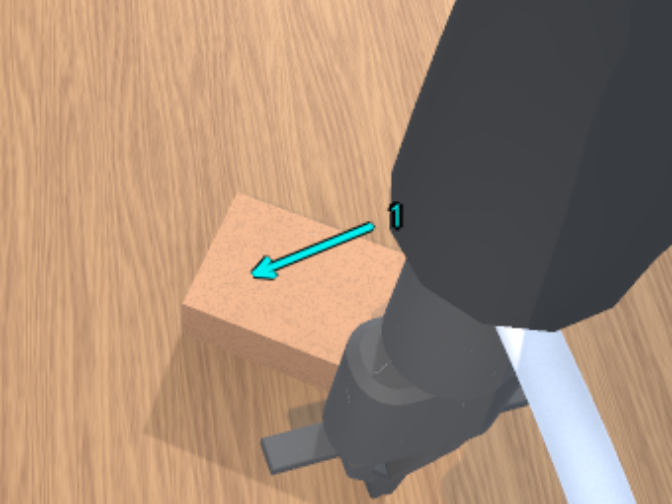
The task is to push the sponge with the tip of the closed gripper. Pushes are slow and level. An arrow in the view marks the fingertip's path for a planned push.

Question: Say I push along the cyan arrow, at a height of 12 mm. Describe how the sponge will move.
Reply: It slides, and turns counterclockwise by about 30° (seen from above).

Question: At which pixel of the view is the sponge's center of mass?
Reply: (310, 300)

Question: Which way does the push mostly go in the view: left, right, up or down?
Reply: left

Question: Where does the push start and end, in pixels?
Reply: From (370, 226) to (255, 273)
